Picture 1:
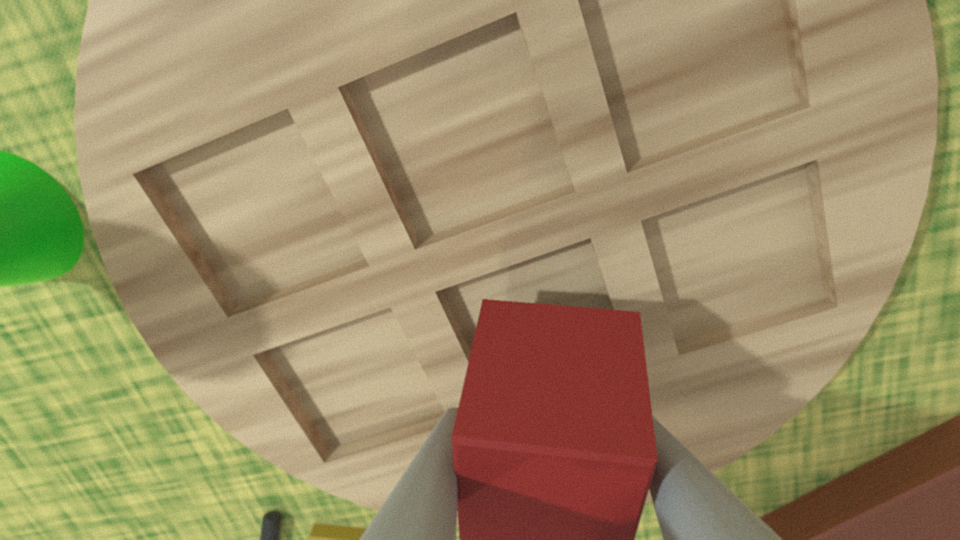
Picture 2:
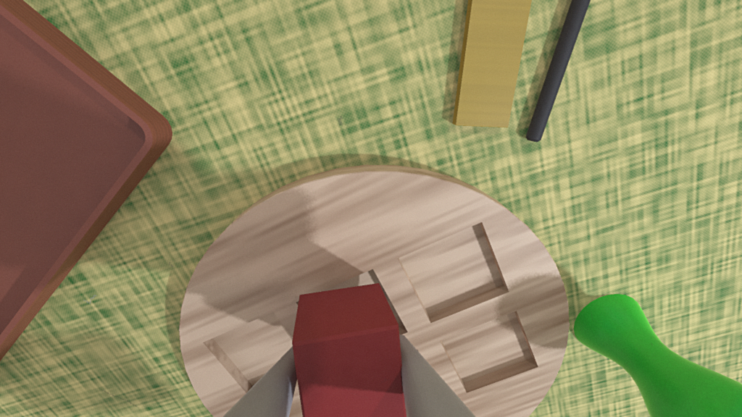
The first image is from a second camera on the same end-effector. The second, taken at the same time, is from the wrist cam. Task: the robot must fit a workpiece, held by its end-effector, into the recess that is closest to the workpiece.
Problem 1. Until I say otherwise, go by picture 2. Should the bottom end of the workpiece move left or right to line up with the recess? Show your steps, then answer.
Leading end at (344, 324), recess at (353, 317)
Gap along the axis ≈ 7.3 mm
Pushed straight in, it lands at (344, 313)
Its miss has a component of 8.7 px left
Scale that way ≈ 2.15 px/mm
Offset = 8.7 / 2.15 = 4.0 mm
Final answer: right

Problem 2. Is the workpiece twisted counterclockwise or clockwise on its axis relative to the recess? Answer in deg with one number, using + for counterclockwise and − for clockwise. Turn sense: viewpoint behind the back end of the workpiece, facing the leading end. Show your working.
Across its leading end, its midline runs from (307, 330) to (379, 318)
Matched to the recess, that would run from (311, 342) to (376, 306)
So it's rolled about 21° clockwise
Final answer: -21

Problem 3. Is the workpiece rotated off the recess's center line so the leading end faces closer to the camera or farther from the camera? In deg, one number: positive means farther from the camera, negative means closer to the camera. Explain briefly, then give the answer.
Leading end at (344, 324)
30 mm back along its center line: (349, 366)
If it were straight, that would be at (339, 382)
The difference has a component of 14.0 px closer to the camera
At about 2.14 px/mm, that's 14.0 / 2.14 = 6.5 mm
Its back end leans asin(6.5 / 30) = 13° that way, so its leading end points farther from the camera
Final answer: 13

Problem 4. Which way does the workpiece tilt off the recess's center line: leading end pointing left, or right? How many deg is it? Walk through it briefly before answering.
Leading end at (344, 324)
30 mm back along its center line: (349, 366)
If it were straight, that would be at (339, 382)
The difference has a component of 9.1 px right
At about 2.83 px/mm, that's 9.1 / 2.83 = 3.2 mm
Its back end leans asin(3.2 / 30) = 6° that way, so its leading end points left
Final answer: 6° left

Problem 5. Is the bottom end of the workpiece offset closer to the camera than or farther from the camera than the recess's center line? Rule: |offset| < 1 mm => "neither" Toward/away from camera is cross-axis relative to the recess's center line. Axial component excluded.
closer

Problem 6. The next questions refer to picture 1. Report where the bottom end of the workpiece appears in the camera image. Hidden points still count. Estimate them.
(555, 357)

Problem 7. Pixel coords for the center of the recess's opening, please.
(537, 331)

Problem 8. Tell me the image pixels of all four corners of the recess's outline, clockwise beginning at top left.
(434, 291), (590, 237), (633, 369), (492, 412)

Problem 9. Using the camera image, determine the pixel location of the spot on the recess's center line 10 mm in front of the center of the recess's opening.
(541, 354)

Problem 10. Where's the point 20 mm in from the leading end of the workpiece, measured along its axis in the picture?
(551, 425)

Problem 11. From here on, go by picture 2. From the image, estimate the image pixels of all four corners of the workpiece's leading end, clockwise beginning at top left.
(302, 295), (376, 284), (383, 351), (311, 364)

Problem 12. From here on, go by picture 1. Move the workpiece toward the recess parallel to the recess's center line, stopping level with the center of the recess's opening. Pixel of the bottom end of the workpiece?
(551, 340)

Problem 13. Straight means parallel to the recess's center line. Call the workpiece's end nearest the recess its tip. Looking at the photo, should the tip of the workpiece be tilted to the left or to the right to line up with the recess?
To the left.

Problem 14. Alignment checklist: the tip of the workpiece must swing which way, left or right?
left
